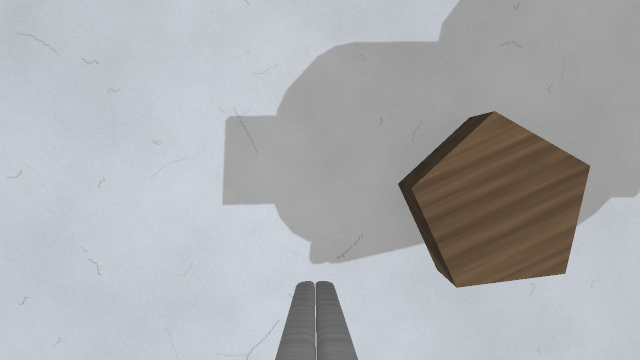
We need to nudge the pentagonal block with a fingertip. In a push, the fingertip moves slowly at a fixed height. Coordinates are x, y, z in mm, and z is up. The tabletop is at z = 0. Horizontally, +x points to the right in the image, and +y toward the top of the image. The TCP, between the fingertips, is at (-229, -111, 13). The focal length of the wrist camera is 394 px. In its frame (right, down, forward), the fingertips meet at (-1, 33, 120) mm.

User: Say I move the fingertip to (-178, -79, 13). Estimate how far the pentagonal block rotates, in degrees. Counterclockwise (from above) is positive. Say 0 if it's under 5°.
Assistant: -21

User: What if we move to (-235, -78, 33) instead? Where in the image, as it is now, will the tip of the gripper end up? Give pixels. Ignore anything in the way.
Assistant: (292, 182)

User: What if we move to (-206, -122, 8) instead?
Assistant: (385, 316)

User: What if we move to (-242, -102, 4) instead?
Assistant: (273, 252)
